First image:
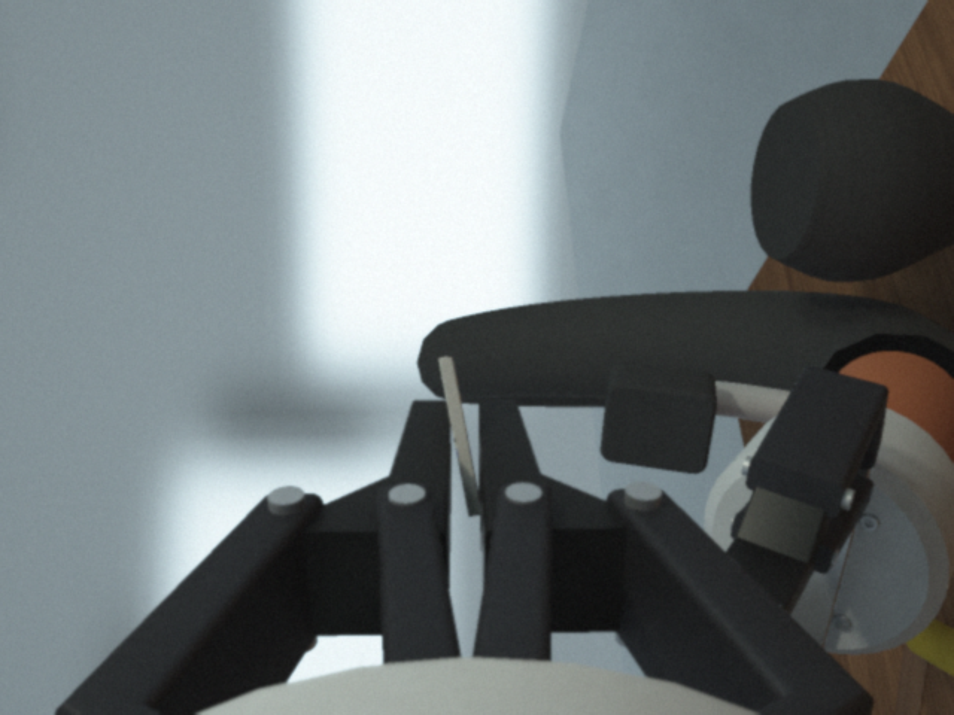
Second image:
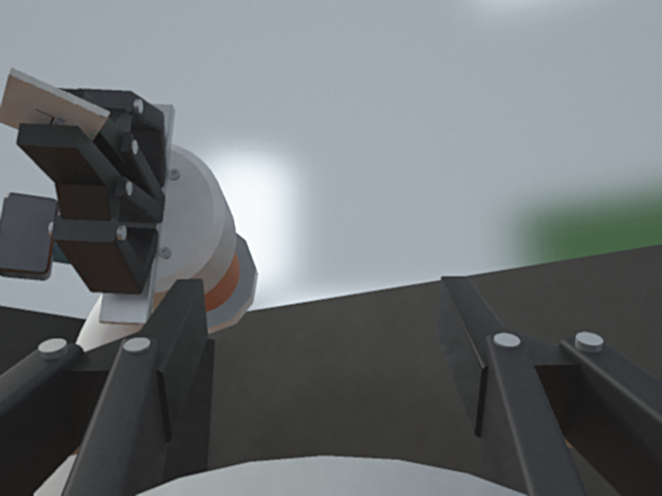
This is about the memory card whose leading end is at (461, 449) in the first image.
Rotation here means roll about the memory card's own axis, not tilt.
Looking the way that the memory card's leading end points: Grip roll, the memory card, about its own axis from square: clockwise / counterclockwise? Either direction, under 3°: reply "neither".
counterclockwise
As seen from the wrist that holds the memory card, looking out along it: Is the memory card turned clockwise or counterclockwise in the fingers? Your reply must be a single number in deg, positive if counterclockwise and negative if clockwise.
10
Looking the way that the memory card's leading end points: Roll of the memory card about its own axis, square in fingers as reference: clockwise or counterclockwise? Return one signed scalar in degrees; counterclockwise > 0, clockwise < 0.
10
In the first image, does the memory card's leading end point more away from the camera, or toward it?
away
